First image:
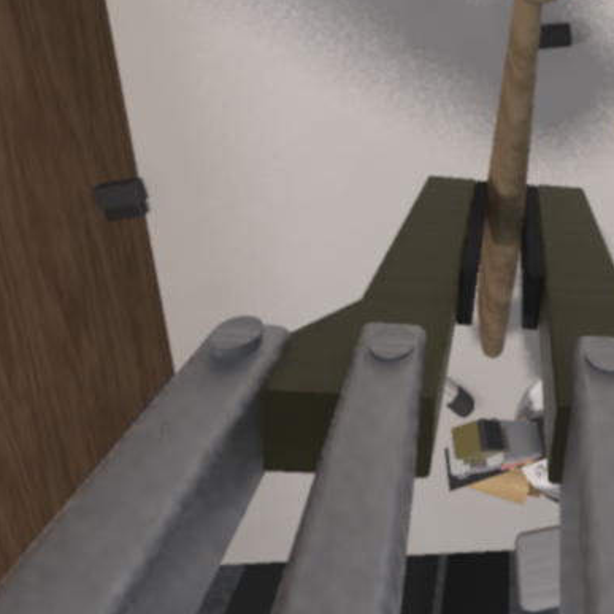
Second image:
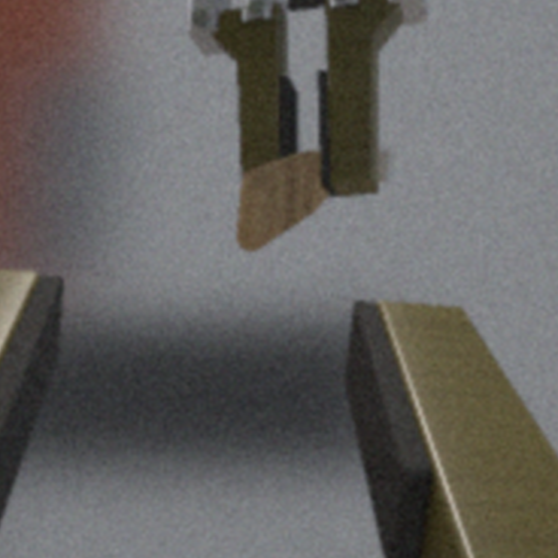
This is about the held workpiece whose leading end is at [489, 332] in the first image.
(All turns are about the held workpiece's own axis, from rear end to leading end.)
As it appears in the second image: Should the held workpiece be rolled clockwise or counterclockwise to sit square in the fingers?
Counterclockwise
